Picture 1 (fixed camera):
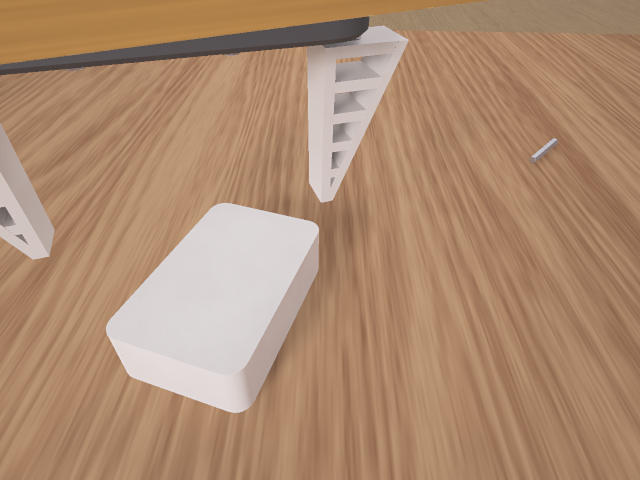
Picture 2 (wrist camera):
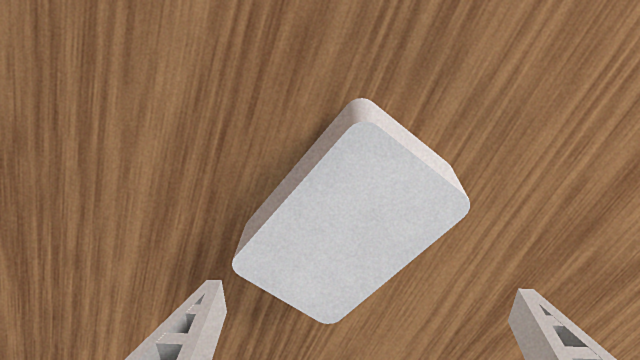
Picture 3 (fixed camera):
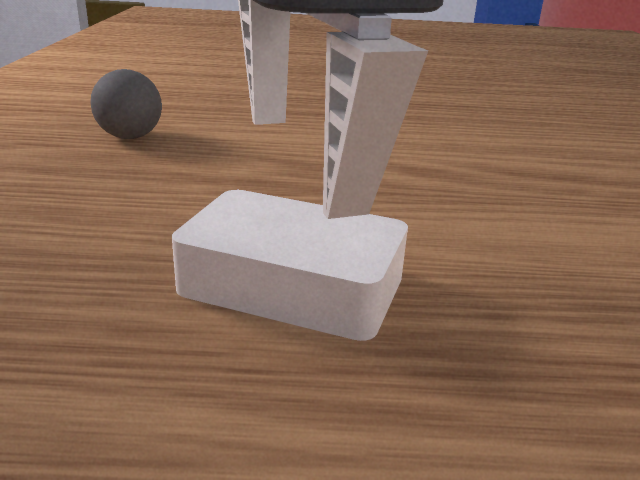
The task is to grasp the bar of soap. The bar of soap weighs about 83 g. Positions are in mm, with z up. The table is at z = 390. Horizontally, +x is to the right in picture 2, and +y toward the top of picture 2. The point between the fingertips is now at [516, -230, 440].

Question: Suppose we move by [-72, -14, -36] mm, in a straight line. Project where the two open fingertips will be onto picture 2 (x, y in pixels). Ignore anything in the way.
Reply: [82, 252] and [294, 258]

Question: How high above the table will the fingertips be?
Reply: 14 mm

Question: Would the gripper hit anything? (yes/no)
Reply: yes

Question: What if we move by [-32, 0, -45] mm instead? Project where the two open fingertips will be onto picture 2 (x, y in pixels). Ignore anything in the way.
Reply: [178, 214] and [392, 218]

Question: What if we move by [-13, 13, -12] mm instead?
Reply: [191, 240] and [468, 246]
